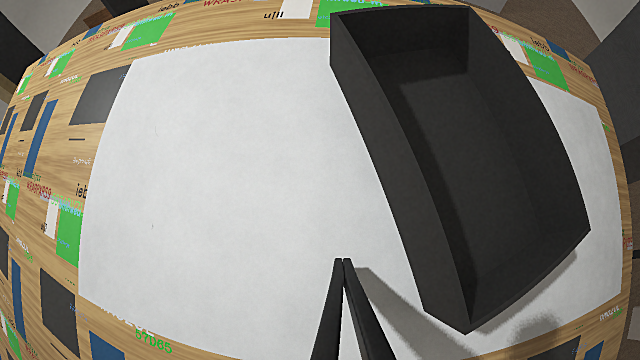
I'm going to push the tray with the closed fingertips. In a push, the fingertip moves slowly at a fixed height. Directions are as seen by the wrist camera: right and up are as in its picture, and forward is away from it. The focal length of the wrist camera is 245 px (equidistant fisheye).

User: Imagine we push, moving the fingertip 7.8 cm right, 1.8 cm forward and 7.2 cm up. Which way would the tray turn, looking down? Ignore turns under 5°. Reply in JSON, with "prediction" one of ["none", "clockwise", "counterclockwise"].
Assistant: {"prediction": "none"}

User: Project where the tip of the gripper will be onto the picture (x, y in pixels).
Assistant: (448, 148)

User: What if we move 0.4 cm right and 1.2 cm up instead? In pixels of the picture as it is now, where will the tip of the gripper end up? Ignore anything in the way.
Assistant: (350, 245)

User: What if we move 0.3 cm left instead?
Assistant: (337, 264)

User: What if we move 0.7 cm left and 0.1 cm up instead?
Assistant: (330, 263)
